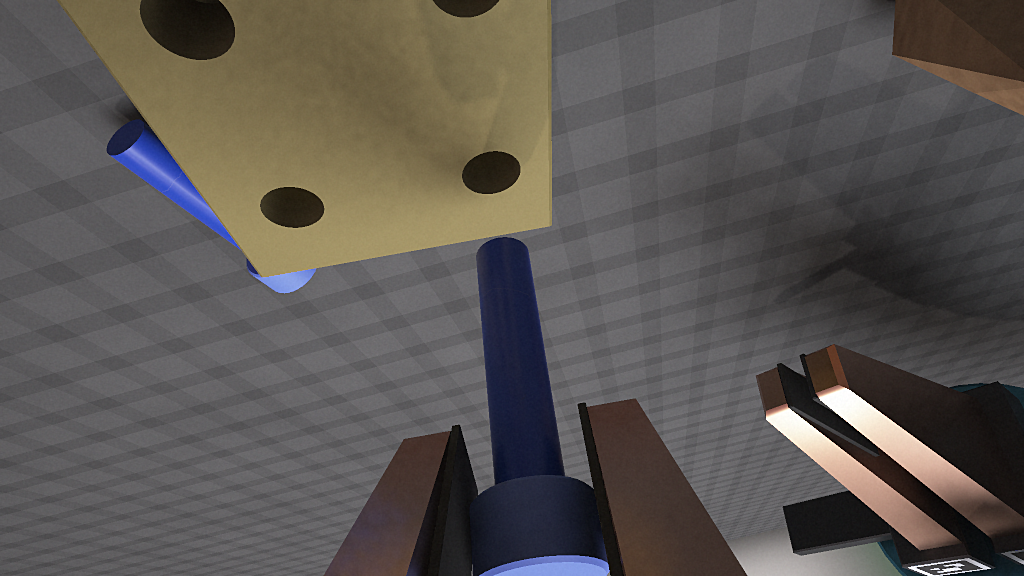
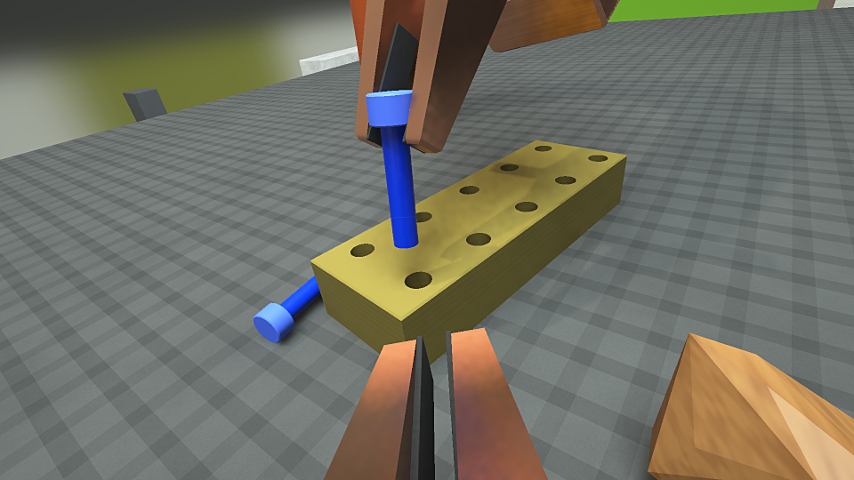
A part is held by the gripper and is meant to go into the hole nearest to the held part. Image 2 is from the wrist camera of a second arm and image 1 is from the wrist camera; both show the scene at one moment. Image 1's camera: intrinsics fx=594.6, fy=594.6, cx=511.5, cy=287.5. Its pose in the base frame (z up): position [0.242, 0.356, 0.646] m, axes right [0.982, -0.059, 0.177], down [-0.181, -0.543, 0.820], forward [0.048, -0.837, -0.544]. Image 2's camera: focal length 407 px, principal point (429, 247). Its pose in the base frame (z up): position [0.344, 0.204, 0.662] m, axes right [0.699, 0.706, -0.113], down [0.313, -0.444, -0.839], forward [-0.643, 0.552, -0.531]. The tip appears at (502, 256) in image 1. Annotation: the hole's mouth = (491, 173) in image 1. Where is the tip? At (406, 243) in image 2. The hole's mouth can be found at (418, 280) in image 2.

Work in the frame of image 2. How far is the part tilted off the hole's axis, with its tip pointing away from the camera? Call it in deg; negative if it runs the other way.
-7.7

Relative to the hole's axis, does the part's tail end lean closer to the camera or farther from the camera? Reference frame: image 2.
farther

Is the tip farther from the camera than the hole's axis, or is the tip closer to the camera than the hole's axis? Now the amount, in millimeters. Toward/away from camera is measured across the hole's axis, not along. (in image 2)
0.3 mm closer

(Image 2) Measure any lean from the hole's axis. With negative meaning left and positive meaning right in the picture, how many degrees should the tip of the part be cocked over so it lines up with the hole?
3.3°

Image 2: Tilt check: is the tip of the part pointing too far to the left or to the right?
left
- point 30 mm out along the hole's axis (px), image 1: (523, 317)
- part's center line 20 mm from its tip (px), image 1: (514, 357)
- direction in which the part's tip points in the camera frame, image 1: [-0.10, -0.75, 0.65]
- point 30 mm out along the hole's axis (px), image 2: (406, 208)
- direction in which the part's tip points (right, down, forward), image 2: [0.07, 0.91, 0.41]
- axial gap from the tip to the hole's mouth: 16.8 mm
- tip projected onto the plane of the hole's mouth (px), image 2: (412, 281)
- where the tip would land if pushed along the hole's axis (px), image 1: (486, 182)

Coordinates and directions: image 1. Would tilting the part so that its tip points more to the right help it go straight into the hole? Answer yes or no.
no
